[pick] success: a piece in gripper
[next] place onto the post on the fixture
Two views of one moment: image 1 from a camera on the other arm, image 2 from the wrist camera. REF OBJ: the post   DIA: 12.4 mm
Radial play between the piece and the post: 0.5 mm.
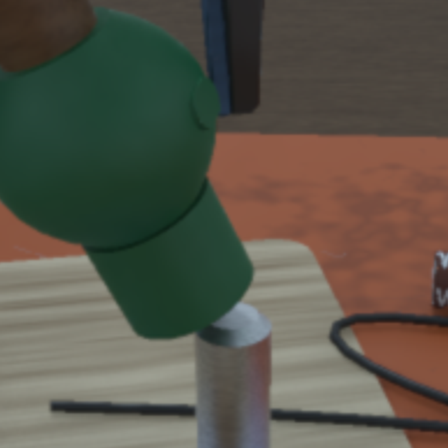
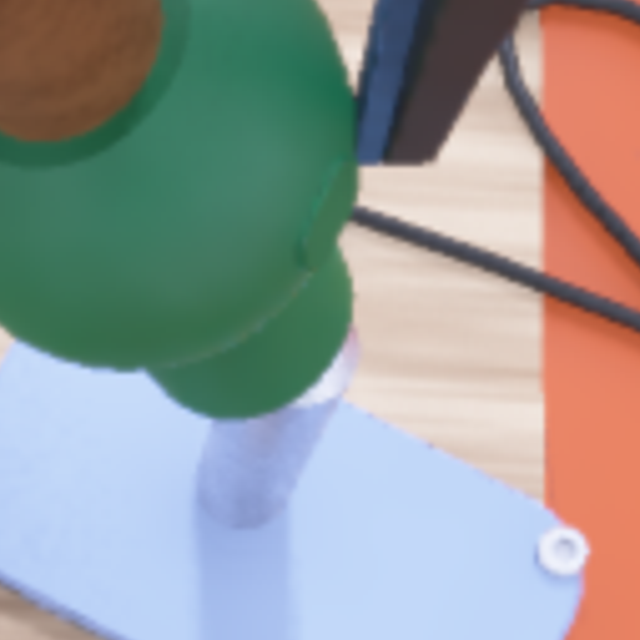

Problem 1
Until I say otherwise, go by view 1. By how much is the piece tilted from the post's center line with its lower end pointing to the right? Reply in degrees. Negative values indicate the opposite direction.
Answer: 24
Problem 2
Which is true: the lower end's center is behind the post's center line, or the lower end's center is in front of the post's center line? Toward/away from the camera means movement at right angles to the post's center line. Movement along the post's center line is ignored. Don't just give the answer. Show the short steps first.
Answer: View 1: lower end at [192, 295], post at [232, 315]
View 2: lower end at [245, 315], post at [302, 338]
Let g be the gap along the axis, d the offset away from view 1's camera, and s the offset to the right in view 1
s ≈ -6.2 mm
In view 1 it looks 3.2 mm out along the axis: 0.86 g + 0.51 d + 0.01 s = 3.2
In view 2 it looks -0.1 mm out along the axis: 0.43 g + 0.88 d + 0.19 s = -0.1
Solving: g = 4.3 mm, d = -0.9 mm
So: in front
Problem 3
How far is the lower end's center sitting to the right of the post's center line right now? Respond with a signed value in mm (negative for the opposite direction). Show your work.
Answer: Lower end at [192, 295], post at [232, 315]
Gap along the axis ≈ 4.3 mm
Pushed straight on, it lands at [193, 319]
Its miss has a component of 39.3 px to the left
Scale that way ≈ 6.36 px/mm
Offset = 39.3 / 6.36 = 6.2 mm
So: -6.2
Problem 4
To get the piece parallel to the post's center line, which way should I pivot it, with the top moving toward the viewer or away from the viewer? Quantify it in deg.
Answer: away, 4 degrees
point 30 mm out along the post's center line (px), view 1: [229, 137]
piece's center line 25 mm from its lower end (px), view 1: [117, 163]
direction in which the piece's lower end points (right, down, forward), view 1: [0.39, 0.76, 0.51]
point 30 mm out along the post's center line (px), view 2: [367, 181]
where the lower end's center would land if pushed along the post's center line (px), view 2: [239, 334]
